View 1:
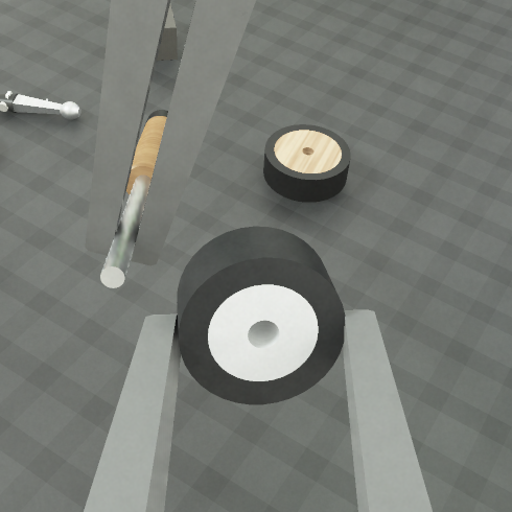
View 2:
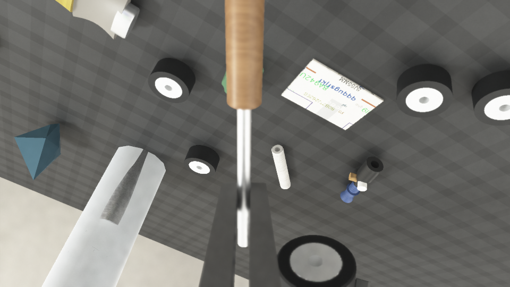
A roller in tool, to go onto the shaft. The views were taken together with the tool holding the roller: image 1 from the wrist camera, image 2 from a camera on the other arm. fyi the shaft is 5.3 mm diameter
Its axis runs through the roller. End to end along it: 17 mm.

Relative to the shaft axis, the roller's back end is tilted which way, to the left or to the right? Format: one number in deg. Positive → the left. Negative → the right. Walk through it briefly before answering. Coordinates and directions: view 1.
Leading end at (254, 296)
10 mm back along its center line: (259, 317)
If it were straight, that would be at (255, 317)
The difference has a component of 3.8 px to the right
At about 4.77 px/mm, that's 3.8 / 4.77 = 0.8 mm
Its back end leans asin(0.8 / 10) = 5° that way, so its leading end points to the left
So: -5
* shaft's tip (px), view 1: (112, 277)
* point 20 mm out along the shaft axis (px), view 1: (98, 321)
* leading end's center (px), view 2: (315, 260)
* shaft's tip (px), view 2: (243, 242)
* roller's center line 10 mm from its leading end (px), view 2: (315, 277)
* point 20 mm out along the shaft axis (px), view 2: (243, 275)
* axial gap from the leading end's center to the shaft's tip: 4.3 mm
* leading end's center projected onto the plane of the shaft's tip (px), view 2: (316, 253)
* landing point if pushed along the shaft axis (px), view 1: (253, 287)
